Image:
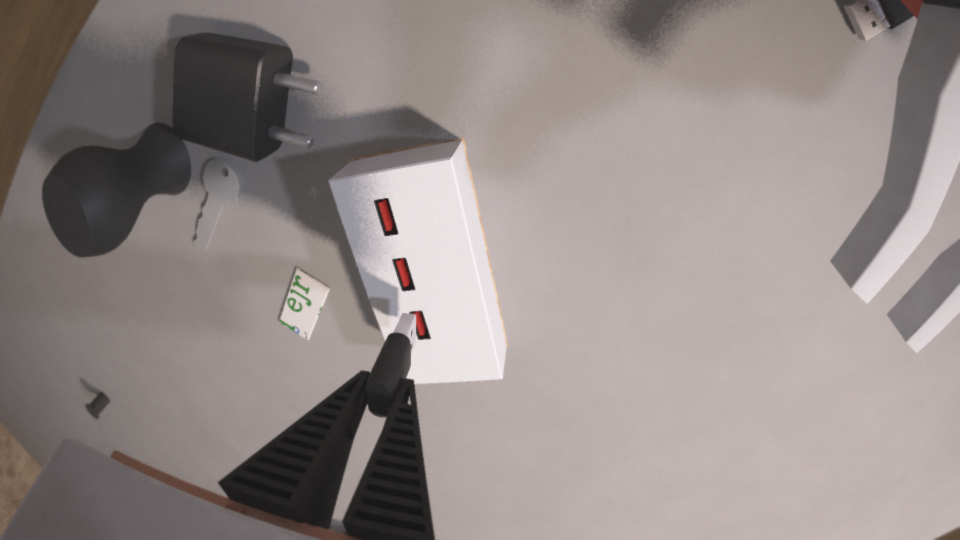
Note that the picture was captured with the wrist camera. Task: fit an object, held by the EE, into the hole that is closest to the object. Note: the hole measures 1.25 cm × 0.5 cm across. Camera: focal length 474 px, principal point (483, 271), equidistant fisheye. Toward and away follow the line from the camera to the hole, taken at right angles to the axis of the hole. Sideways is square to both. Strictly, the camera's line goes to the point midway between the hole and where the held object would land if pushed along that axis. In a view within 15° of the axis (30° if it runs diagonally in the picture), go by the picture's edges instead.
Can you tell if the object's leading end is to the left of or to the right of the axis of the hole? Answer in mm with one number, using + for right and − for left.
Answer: -3
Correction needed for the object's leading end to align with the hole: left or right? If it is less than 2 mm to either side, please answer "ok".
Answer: right
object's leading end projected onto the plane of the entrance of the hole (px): (415, 313)
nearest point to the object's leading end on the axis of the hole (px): (414, 340)
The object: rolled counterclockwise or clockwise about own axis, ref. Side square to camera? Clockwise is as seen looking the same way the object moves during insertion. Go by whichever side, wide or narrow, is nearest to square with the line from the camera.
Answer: counterclockwise
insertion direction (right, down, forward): [0.11, -0.50, 0.86]
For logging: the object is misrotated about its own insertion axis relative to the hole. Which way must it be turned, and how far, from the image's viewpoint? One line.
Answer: counterclockwise 16 degrees
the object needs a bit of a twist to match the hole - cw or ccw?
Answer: ccw
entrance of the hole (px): (420, 325)
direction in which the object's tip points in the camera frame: [0.13, -0.49, 0.86]
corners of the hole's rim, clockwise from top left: (408, 311), (422, 310), (431, 339), (418, 340)
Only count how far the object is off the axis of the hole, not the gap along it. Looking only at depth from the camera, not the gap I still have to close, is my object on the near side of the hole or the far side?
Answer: It's on the near side.
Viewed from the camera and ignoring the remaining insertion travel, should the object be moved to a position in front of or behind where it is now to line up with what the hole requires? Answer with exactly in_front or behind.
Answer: behind
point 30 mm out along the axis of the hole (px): (398, 385)
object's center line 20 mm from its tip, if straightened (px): (393, 368)
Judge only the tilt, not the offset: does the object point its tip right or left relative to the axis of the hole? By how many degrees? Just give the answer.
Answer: right, 1 degree
